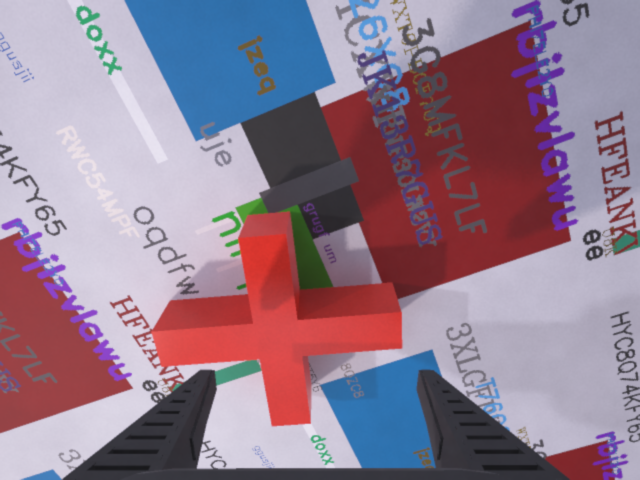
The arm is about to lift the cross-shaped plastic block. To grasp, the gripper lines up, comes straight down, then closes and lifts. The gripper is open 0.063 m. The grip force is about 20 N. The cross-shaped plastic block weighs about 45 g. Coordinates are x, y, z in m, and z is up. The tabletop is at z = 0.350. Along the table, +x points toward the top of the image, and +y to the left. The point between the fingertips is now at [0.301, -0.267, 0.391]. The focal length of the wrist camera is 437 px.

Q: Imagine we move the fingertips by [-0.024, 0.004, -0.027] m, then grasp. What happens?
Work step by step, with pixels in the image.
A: Open fingertips: [227, 380] and [388, 380]
Their height above the table: 0.014 m
Way in: clear.
The fingers overlap it by 0.007 m from their tips.
Width at the pads: 0.017 m
Once gripped, the pads press on it about 5° from head-on.
Weight: about 45 g
Center of mass: [280, 323], 0.025 m horizontally from the middle of where it's gripped
The pads can hold that.
Answer: It's held firmly, and lifts cleanly.

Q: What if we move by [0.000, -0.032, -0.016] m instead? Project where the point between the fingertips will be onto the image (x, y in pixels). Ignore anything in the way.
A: [407, 347]
